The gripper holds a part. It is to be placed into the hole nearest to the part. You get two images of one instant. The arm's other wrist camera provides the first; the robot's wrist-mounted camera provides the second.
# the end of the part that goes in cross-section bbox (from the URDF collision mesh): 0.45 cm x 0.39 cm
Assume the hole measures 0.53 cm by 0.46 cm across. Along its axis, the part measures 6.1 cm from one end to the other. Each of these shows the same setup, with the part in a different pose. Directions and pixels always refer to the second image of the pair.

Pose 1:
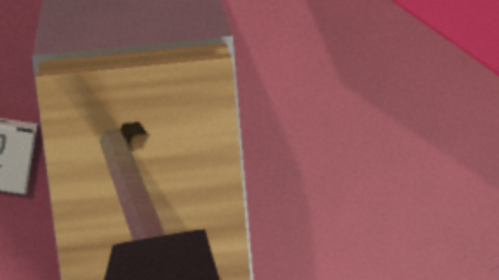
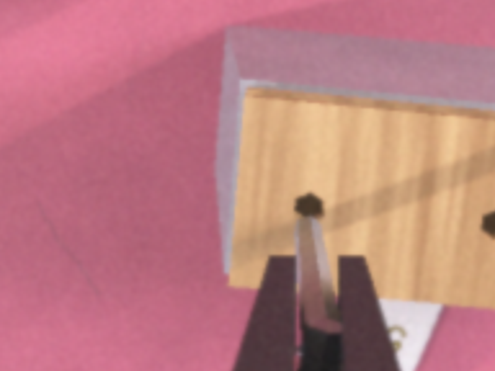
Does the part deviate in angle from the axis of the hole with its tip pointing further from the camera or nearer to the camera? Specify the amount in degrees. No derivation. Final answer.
8.6 deg further
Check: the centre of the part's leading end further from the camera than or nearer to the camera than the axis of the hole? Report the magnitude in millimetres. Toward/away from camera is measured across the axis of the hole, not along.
3 mm further
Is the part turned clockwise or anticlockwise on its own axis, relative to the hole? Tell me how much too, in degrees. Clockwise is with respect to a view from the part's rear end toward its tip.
6.0 deg clockwise

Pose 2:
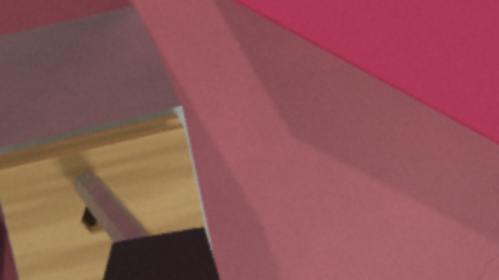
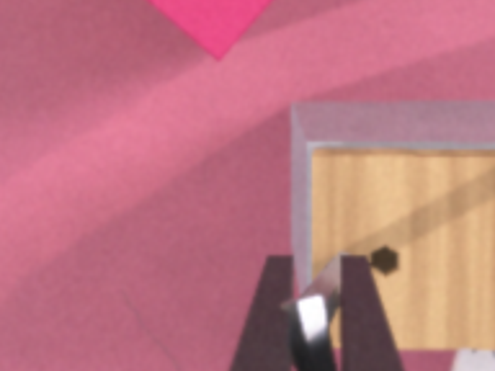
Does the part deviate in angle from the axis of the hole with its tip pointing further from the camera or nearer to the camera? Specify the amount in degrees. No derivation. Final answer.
10.6 deg further
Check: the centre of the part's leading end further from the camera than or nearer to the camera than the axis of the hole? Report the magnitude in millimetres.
0 mm
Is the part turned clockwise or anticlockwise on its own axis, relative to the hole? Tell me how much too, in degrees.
13.1 deg anticlockwise
